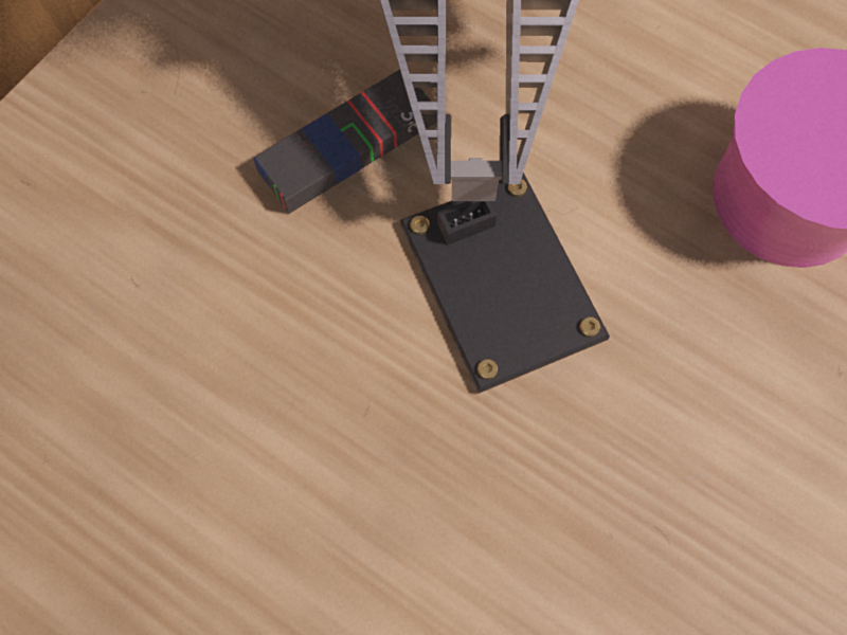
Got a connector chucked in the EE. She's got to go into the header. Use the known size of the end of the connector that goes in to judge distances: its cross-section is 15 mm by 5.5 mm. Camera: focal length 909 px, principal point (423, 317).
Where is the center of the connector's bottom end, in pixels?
(473, 194)
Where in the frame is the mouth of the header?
(467, 213)
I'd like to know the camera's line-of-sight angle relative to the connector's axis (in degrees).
28
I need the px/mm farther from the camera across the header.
2.6
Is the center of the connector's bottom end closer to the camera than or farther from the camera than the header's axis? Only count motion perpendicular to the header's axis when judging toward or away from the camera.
Farther
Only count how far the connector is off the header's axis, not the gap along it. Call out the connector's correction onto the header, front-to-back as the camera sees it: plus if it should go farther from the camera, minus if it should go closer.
-3 mm
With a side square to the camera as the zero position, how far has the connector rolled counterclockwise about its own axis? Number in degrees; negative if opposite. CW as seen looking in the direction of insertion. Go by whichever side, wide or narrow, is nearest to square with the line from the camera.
7
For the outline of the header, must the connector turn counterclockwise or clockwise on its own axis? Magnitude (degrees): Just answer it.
23° counterclockwise
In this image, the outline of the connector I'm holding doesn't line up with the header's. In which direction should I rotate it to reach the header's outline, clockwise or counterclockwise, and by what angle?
Counterclockwise, 23°.
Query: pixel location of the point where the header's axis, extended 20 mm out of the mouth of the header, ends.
(470, 186)
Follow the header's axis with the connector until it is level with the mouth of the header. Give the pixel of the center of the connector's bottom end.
(471, 206)
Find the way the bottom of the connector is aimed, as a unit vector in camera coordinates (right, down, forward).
[0.00, 0.35, 0.94]
